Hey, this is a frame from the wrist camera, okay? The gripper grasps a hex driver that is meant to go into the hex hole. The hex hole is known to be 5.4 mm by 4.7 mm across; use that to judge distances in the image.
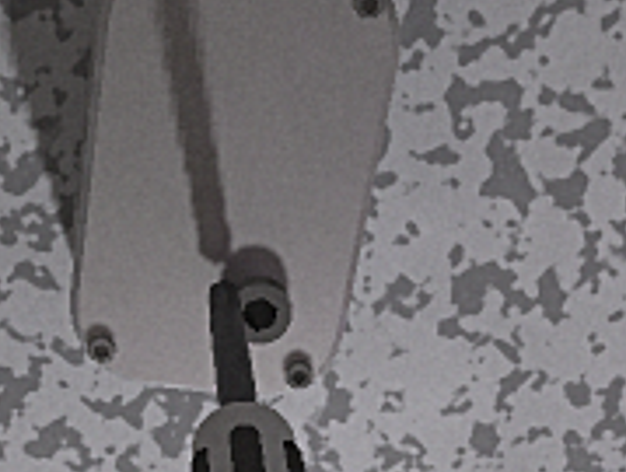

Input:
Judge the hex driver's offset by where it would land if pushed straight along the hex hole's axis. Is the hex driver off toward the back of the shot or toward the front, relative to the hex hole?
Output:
Toward the front
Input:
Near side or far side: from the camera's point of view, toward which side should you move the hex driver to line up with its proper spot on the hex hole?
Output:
Far side
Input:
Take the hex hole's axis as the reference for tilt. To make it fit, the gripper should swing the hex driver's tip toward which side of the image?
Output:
Right
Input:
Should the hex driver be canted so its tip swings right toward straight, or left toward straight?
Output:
Right
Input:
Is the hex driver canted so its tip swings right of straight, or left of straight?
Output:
Left
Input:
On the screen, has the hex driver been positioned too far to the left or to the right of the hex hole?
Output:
It has been positioned too far to the left.
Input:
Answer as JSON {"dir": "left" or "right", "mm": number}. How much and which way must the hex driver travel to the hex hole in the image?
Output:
{"dir": "right", "mm": 4.9}
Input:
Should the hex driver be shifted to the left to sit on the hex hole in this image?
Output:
No
